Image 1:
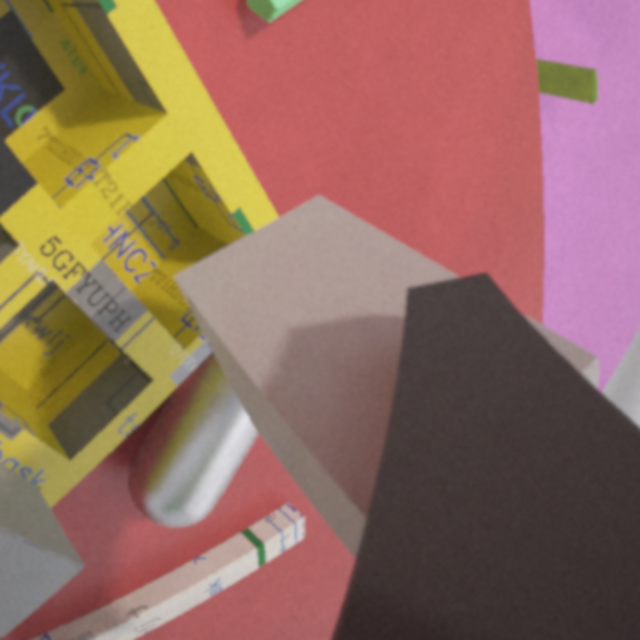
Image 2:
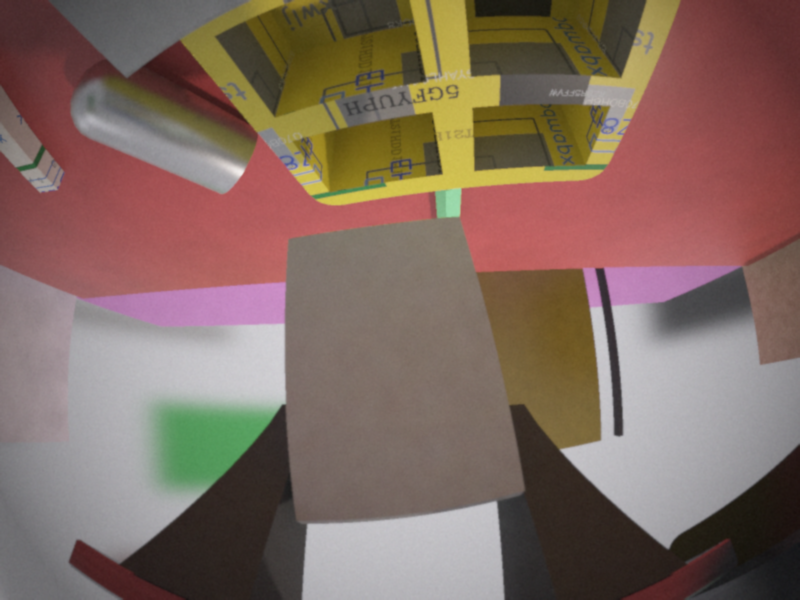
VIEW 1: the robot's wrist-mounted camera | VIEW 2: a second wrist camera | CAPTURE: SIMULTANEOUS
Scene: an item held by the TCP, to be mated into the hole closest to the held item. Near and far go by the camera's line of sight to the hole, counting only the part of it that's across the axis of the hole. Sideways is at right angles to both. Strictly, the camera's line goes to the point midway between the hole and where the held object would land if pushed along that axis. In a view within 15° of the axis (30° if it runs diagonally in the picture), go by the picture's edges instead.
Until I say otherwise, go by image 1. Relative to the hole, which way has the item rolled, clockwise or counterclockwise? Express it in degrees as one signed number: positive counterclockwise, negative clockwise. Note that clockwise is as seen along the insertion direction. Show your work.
Across its tip, its midline runs from (218, 355) to (341, 281)
Matched to the hole, that would run from (225, 363) to (336, 271)
So it's rolled about 11° clockwise
So: -11

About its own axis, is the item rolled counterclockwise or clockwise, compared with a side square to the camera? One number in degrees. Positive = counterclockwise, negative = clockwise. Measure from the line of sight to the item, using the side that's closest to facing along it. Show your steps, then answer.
Across its tip, its midline runs from (218, 355) to (341, 281)
Square to the camera, that would run from (229, 368) to (333, 266)
So it's rolled about 17° clockwise
So: -17

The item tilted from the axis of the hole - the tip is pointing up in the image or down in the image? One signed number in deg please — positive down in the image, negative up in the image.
-8

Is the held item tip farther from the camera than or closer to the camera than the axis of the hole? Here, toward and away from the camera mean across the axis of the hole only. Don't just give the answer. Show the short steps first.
Image 1: tip at (281, 317), hole at (187, 257)
Image 2: tip at (378, 258), hole at (372, 156)
Let g be the gap along the axis, d the offset away from image 1's camera, and s the offset downward in image 1
s ≈ -0.6 mm
In image 1 it looks 18.6 mm out along the axis: 0.63 g + 0.77 d = 18.6
In image 2 it looks 1.2 mm across the axis (right is positive): -0.86 d - 0.5 s = 1.2
Solving: g = 30.8 mm, d = -1.0 mm
So: closer

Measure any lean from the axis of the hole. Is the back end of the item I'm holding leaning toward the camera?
Yes.

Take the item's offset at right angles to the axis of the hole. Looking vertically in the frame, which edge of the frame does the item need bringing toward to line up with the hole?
The bottom edge
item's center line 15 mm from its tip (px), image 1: (328, 363)
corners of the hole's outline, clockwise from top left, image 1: (89, 244), (191, 150), (266, 267), (184, 350)
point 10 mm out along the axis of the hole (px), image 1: (214, 276)
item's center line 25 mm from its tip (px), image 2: (391, 361)
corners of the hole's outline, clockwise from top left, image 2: (292, 141), (432, 111), (443, 174), (329, 192)
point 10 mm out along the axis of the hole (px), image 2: (372, 185)
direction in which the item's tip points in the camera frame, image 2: [-0.14, -0.88, 0.45]
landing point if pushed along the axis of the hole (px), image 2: (377, 156)
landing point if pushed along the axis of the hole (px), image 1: (185, 253)

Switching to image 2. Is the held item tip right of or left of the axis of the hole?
right

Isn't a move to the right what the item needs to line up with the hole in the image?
No
